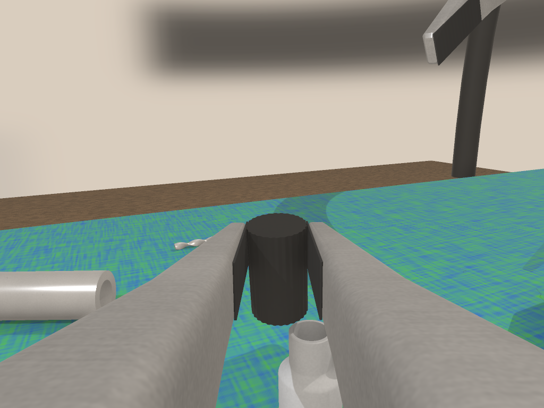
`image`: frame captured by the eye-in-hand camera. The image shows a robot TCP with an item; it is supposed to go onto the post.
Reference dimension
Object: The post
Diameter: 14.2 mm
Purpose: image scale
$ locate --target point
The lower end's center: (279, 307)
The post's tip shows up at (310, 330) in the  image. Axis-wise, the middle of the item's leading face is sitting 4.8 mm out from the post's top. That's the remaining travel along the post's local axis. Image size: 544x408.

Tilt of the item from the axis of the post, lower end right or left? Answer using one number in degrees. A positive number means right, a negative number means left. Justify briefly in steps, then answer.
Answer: Lower end at (279, 307)
30 mm back along its center line: (276, 226)
If it were straight, that would be at (278, 222)
The difference has a component of 1.3 px left
At about 3.18 px/mm, that's 1.3 / 3.18 = 0.4 mm
Its upper end leans asin(0.4 / 30) = 1° that way, so its lower end points right
Final answer: 1

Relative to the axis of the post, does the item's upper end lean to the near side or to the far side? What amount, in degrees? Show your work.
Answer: Lower end at (279, 307)
30 mm back along its center line: (276, 226)
If it were straight, that would be at (278, 222)
The difference has a component of 3.5 px to the near side
At about 0.92 px/mm, that's 3.5 / 0.92 = 3.8 mm
Its upper end leans asin(3.8 / 30) = 7° that way, so its lower end points to the far side
Final answer: Near side, 7°

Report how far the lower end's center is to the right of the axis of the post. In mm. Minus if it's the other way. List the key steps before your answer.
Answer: Lower end at (279, 307), post at (310, 330)
Gap along the axis ≈ 4.8 mm
Pushed straight on, it lands at (279, 320)
Its miss has a component of 30.6 px left
Scale that way ≈ 3.02 px/mm
Offset = 30.6 / 3.02 = 10.1 mm
Final answer: -10.1

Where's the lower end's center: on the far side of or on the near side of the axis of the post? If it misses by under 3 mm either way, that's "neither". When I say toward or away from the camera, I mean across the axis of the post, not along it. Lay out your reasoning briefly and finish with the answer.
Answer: Lower end at (279, 307), post at (310, 330)
Gap along the axis ≈ 4.8 mm
Pushed straight on, it lands at (279, 320)
Its miss has a component of 9.7 px to the far side
Scale that way ≈ 1.62 px/mm
Offset = 9.7 / 1.62 = 6.0 mm
Final answer: Far side

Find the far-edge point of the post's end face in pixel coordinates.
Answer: (309, 319)

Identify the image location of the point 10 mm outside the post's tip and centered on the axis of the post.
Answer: (310, 302)

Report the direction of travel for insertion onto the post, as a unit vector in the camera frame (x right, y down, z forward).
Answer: [0.02, 0.97, 0.23]
